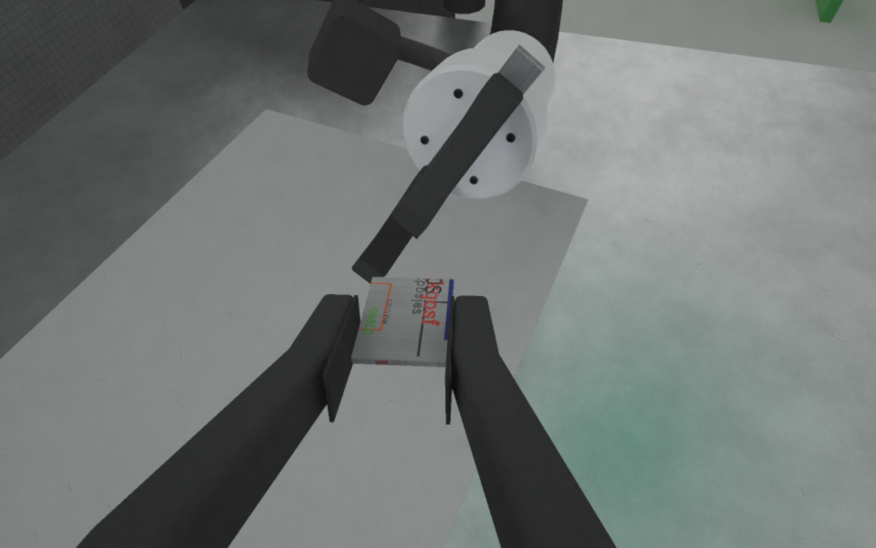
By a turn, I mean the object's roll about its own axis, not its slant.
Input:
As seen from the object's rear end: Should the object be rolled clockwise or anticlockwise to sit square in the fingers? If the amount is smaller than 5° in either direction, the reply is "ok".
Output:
ok
